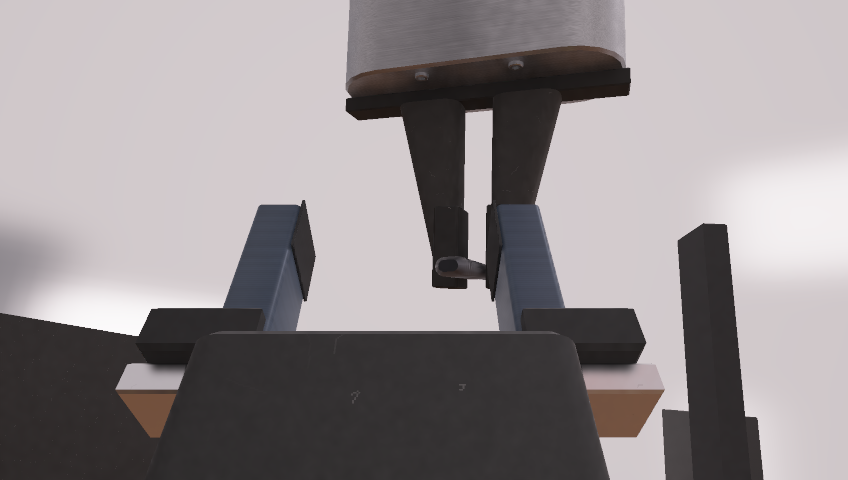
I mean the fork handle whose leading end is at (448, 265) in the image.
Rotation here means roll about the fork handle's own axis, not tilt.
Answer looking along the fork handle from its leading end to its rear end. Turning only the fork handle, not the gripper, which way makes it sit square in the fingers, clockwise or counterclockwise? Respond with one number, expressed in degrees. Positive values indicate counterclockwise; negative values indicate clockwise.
-4

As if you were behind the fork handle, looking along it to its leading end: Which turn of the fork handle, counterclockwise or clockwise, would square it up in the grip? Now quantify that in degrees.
Counterclockwise, 4 degrees

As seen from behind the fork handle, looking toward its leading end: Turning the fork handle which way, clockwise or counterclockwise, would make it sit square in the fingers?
Counterclockwise
